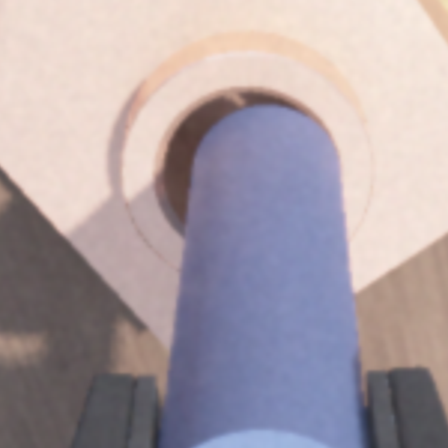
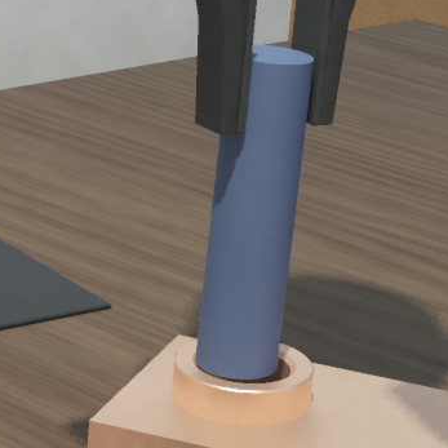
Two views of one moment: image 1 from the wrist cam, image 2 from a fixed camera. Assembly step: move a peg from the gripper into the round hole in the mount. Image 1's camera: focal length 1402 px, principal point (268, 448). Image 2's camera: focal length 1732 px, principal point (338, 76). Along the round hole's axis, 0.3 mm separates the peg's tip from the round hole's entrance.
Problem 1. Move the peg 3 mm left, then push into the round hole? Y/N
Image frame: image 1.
Yes. It's already straight, so go ahead.
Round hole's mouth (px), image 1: (247, 177)
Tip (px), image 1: (267, 177)
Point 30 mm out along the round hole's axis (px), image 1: (248, 275)
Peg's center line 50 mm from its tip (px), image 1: (264, 357)
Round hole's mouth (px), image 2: (244, 362)
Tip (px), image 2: (236, 362)
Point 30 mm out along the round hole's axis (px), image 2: (255, 251)
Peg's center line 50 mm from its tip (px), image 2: (257, 174)
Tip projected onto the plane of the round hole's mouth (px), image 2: (236, 364)
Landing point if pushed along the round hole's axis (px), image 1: (266, 176)
